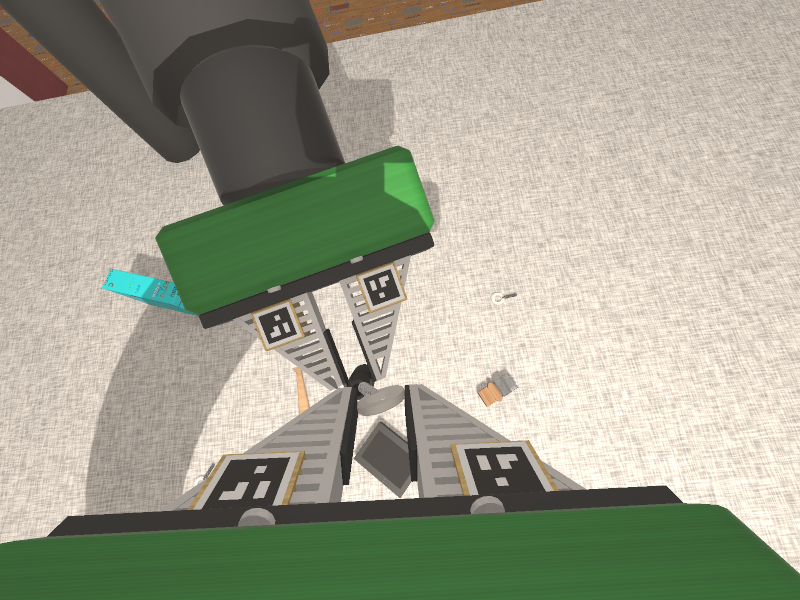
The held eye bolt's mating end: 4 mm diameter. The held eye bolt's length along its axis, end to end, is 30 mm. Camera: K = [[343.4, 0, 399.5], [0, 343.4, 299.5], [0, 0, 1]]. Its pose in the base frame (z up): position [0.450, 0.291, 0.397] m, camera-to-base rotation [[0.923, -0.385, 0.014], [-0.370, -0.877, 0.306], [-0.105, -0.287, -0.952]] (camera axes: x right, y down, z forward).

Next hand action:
Tilt the held eye bolt's tail end 18° left, pivoting on its tip. Shift the held eye bolt 3 mm left and 4 mm down in the image. Then guide it straight in.
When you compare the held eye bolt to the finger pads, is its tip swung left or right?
left
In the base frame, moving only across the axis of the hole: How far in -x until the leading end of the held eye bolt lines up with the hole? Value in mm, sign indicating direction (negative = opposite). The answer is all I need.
4
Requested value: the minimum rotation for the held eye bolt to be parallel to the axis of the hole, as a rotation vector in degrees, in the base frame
[-6, -17, -5]
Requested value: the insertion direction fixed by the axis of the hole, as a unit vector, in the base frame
[-0.03, 0.28, -0.96]
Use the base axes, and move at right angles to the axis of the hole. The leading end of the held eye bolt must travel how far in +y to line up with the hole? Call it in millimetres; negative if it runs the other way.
-2
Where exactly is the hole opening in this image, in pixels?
(358, 390)
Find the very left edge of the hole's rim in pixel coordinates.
(352, 390)
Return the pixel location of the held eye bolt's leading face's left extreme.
(357, 387)
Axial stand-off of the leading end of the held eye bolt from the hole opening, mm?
Unclear when looking along the axis: roughly 0 to 14 mm. A side view would settle it.
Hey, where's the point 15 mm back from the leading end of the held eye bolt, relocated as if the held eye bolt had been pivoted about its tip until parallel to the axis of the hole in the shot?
(359, 397)
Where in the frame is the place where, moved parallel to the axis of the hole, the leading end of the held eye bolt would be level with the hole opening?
(365, 380)
